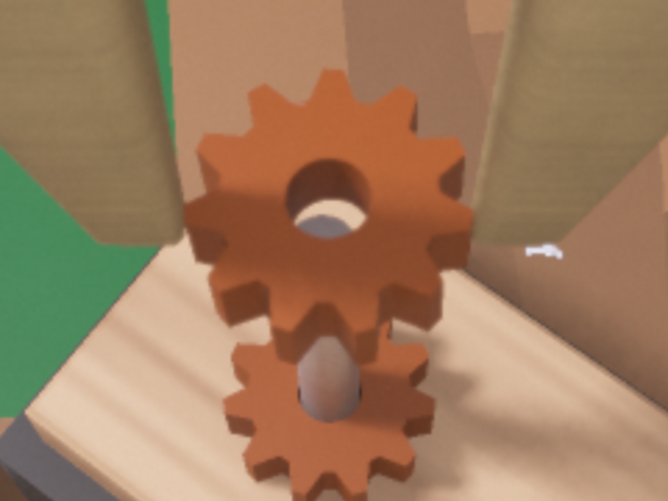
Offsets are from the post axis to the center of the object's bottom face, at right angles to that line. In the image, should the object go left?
Yes
